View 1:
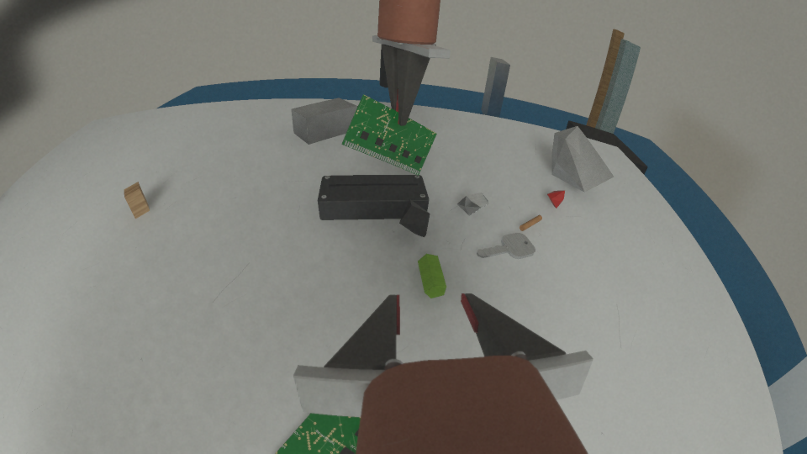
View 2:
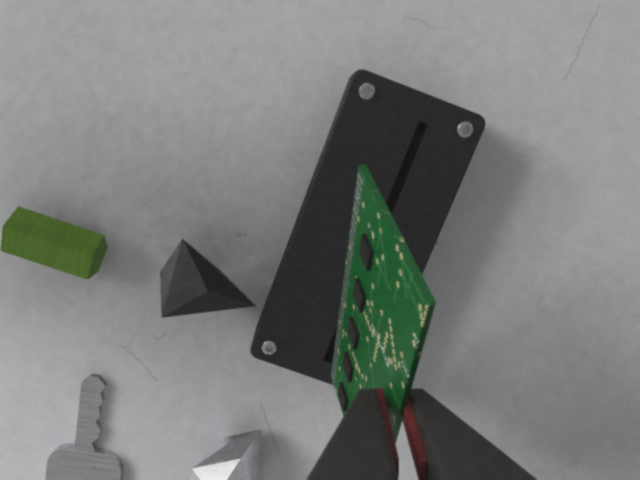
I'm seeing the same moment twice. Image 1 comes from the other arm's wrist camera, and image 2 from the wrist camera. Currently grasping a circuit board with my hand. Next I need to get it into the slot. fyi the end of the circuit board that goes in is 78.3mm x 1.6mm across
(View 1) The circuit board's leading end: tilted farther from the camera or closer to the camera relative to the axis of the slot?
Closer

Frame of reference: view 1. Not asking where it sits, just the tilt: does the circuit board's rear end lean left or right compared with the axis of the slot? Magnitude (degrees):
Right, 21°

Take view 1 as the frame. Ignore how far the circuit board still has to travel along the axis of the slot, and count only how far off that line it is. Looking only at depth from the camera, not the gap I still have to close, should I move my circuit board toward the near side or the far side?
Toward the far side.

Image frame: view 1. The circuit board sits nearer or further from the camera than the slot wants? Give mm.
Nearer, 7.3 mm.

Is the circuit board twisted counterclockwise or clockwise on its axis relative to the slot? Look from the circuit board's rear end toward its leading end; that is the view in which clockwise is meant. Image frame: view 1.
Counterclockwise

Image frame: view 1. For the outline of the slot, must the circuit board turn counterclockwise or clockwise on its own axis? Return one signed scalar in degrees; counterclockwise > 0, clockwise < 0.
-21

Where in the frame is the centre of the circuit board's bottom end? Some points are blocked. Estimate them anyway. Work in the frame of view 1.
(383, 160)

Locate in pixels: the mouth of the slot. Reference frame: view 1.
(373, 184)

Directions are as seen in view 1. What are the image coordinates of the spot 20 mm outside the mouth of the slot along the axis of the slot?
(373, 165)

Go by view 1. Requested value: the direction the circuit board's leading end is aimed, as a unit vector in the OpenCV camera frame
[-0.40, 0.90, 0.20]

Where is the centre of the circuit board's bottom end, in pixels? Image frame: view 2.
(345, 286)

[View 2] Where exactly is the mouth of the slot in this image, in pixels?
(373, 247)

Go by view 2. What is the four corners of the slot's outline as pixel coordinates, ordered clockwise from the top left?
(418, 122), (427, 126), (332, 361), (323, 358)

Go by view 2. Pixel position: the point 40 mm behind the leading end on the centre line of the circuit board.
(395, 419)

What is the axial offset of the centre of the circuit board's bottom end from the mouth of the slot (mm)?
28.4 mm

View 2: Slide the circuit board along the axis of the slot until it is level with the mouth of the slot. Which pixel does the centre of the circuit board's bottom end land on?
(341, 260)

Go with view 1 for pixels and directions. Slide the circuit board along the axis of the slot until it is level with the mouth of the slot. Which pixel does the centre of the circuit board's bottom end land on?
(381, 189)

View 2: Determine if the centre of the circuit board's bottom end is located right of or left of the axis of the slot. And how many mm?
Left, 9.7 mm

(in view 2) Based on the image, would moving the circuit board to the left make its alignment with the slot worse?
Yes
